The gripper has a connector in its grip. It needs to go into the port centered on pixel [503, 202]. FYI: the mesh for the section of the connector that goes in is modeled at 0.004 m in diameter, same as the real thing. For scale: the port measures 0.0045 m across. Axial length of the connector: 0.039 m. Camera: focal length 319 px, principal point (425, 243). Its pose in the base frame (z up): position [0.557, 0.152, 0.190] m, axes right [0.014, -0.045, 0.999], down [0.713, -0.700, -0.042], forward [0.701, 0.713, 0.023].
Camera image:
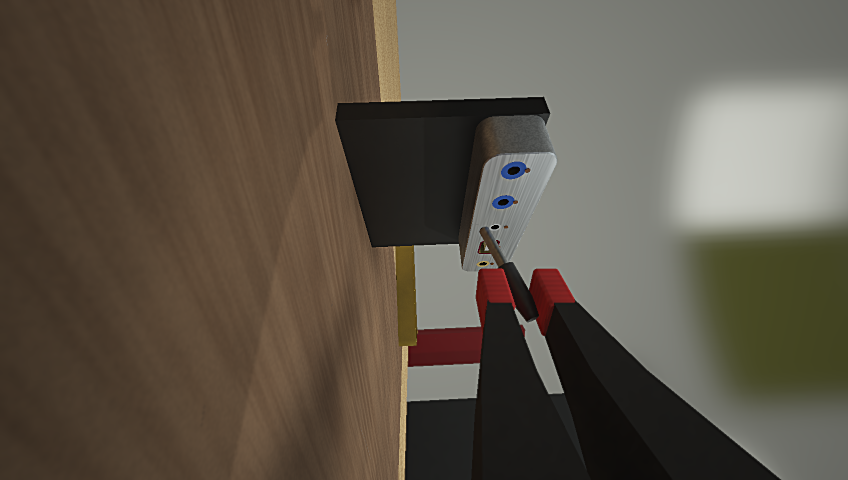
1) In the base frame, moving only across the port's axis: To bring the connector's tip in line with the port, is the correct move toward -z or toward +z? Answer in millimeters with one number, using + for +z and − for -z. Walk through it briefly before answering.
Move to the right ≈ 9.6 mm, along [-0.27, -0.07, 0.96]
Move away from the viewer ≈ 3.0 mm, along [0.93, 0.24, 0.28]
z: 9.6 × 0.96 + 3.0 × 0.28 = 10.1 mm
Answer: 10.1
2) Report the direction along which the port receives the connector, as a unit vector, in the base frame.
[-0.25, 0.97, 0.00]
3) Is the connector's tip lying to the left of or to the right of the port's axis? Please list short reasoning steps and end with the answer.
Leading end at (483, 228), port at (503, 202)
Gap along the axis ≈ 12.6 mm
Pushed straight in, it lands at (478, 203)
Its miss has a component of 24.0 px to the left
Scale that way ≈ 2.49 px/mm
Offset = 24.0 / 2.49 = 9.6 mm
Answer: Left
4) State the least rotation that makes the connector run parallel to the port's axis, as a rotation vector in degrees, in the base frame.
[17, 4, 0]
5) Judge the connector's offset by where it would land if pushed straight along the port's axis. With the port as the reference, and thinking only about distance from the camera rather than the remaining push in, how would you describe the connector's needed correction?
Further from the camera
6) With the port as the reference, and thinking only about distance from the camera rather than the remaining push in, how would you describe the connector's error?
Closer to the camera than the target
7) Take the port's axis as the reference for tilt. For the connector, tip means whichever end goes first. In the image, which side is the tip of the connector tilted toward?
Left
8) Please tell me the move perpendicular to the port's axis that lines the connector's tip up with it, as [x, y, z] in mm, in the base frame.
[0.1, 0.0, 10.1]
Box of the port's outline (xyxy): [497, 198, 508, 205]
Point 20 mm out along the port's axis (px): (512, 243)
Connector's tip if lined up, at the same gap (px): (508, 227)
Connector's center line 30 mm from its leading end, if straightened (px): (495, 301)
